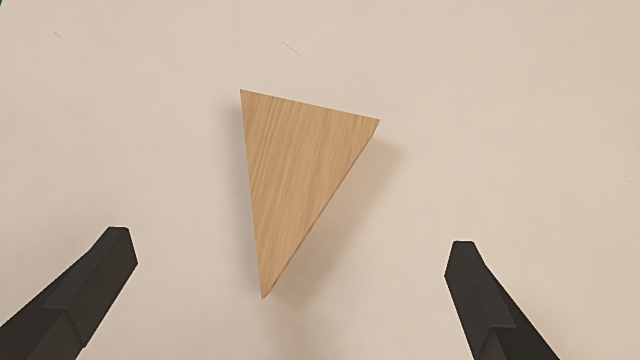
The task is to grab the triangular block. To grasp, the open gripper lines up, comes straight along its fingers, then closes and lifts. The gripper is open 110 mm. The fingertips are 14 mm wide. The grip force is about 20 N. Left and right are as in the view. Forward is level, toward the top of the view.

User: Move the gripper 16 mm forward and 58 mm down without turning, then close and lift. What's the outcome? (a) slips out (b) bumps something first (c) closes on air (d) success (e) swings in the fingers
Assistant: d
